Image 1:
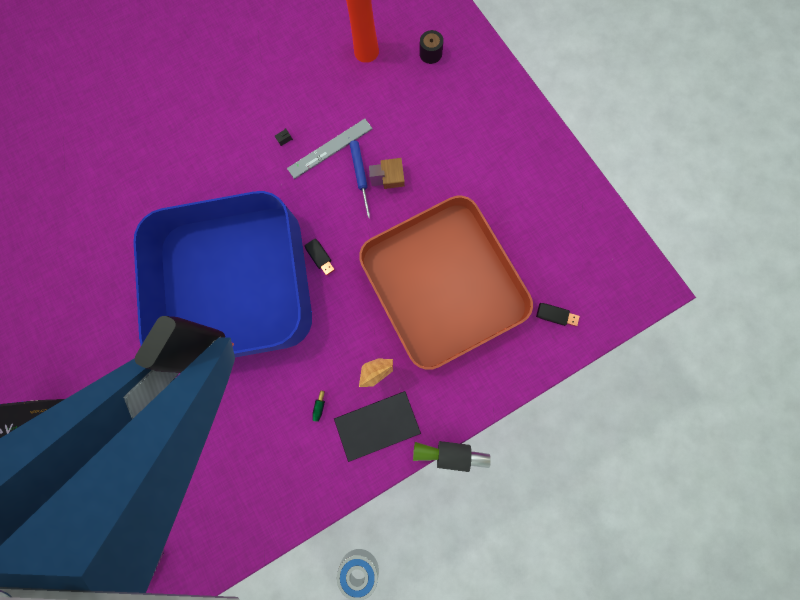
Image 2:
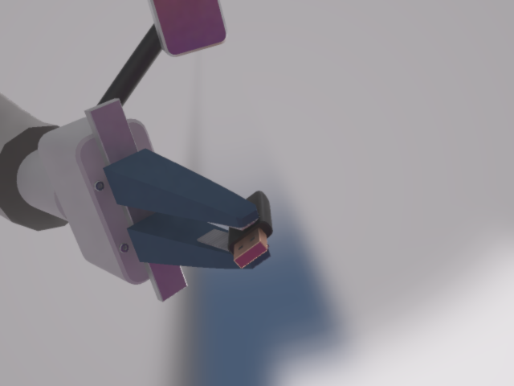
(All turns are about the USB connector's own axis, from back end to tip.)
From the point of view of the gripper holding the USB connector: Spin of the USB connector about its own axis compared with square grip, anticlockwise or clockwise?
Clockwise
